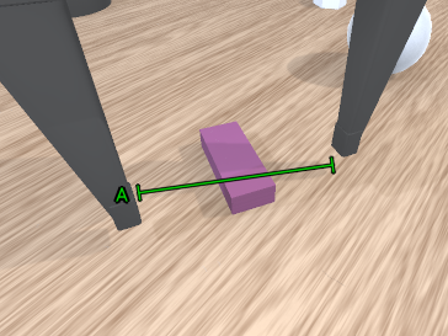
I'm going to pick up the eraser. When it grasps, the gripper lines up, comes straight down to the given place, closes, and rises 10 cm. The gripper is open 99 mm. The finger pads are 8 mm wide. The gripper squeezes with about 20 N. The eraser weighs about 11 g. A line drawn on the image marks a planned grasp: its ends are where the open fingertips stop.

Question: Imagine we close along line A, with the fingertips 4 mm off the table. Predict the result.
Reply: It's held firmly, and lifts cleanly.
